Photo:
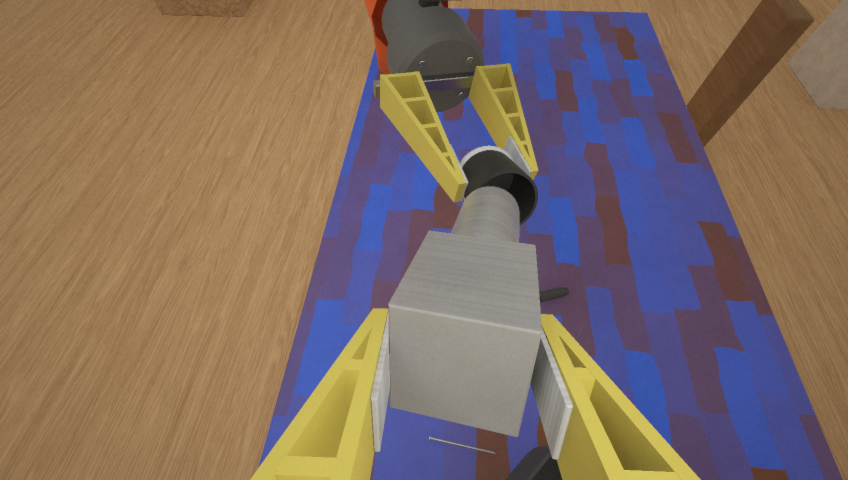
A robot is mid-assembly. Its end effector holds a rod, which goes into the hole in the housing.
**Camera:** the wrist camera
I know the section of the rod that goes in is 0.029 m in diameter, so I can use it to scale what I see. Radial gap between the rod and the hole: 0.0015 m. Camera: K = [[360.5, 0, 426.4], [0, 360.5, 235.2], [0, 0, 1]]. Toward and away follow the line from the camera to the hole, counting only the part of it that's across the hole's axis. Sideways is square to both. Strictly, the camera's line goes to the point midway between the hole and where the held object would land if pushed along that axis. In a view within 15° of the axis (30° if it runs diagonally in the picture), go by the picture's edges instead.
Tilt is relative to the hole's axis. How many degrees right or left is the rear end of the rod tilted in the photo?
14° left.
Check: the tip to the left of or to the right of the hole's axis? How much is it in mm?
10 mm left
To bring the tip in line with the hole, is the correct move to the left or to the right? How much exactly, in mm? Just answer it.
10 mm right
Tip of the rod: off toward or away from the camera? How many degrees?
Away, 16°
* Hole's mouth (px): [505, 202]
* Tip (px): [489, 213]
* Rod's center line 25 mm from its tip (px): [485, 234]
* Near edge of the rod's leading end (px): [475, 190]
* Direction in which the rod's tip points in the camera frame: [0.23, -0.42, 0.88]
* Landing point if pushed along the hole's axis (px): [486, 208]
